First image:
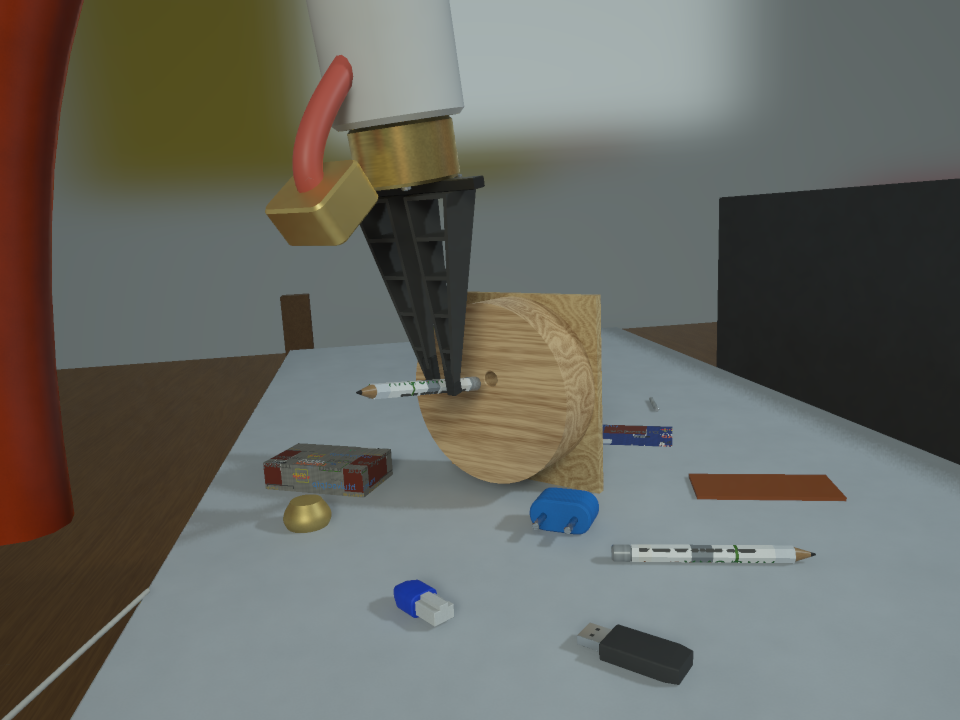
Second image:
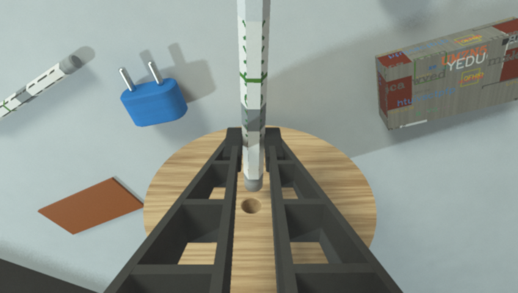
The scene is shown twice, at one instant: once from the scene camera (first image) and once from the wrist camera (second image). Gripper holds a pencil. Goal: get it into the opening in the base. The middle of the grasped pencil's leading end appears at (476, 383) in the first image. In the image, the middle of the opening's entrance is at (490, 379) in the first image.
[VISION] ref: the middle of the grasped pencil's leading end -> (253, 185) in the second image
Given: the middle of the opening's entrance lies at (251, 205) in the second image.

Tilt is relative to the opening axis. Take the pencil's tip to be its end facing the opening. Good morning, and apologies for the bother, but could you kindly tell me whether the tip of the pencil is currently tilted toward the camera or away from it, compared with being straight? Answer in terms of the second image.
Away

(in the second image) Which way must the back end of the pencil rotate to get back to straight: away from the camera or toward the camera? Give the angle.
Away from the camera, 9.4°

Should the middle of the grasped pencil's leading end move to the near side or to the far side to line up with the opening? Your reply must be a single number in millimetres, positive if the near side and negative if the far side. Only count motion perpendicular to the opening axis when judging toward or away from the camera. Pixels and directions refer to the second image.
-0.1
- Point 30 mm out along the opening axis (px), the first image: (462, 388)
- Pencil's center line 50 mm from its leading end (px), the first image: (425, 387)
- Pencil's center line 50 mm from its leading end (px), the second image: (253, 107)
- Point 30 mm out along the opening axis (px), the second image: (251, 162)
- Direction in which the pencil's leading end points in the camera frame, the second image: [-0.01, 0.67, 0.75]
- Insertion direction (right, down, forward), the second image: [-0.01, 0.78, 0.63]
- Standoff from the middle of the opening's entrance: 14.8 mm
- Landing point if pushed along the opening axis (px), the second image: (253, 205)
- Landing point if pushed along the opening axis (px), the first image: (489, 378)

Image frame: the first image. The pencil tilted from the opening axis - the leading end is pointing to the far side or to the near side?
Far side
